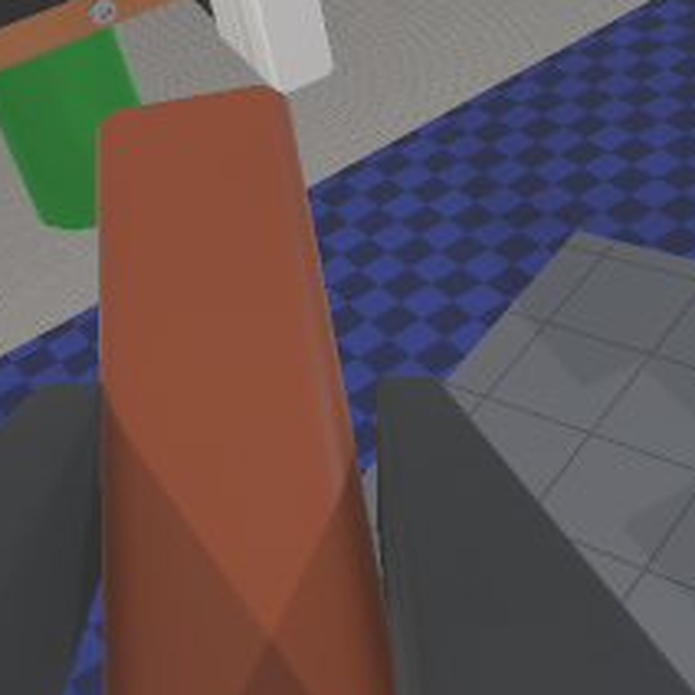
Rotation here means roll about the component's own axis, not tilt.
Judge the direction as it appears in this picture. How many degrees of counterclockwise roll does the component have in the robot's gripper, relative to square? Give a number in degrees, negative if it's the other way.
7
